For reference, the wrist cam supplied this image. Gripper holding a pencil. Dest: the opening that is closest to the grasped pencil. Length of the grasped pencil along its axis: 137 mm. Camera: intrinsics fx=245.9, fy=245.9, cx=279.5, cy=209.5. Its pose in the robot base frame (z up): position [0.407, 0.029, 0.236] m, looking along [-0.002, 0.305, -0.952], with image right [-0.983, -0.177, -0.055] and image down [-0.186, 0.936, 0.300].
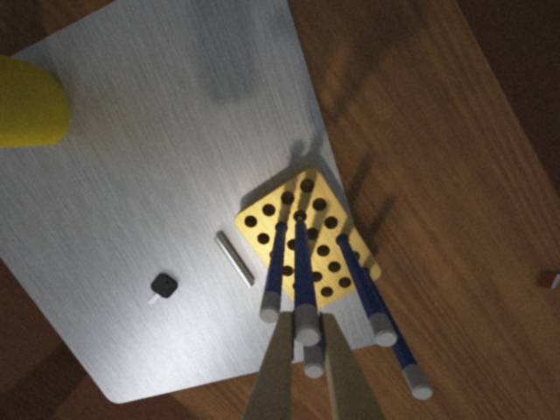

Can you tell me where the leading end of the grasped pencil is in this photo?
(299, 217)

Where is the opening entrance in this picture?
(299, 216)

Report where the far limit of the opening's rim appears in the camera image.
(300, 223)

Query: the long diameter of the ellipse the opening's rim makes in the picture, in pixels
14 px

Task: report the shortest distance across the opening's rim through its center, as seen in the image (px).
13 px

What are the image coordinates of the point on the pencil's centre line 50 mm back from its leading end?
(301, 240)

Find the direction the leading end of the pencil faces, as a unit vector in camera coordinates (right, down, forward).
[0.06, -0.30, 0.95]

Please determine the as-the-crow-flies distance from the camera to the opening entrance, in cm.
22.4 cm

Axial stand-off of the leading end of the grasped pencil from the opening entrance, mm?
Can't tell exactly at this size: probably 0 to 4 mm. A closer look would settle it.

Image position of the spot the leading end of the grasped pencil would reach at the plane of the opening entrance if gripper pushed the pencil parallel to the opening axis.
(299, 217)

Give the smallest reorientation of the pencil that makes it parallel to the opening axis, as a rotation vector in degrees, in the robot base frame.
[0, 0, 0]

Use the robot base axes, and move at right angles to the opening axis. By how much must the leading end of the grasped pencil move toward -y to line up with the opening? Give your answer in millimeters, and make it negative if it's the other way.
0.8

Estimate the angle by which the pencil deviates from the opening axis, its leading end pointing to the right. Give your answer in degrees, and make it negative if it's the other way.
0

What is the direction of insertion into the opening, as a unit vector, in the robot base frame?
[0.00, 0.00, -1.00]

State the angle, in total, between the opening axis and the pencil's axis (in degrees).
0°
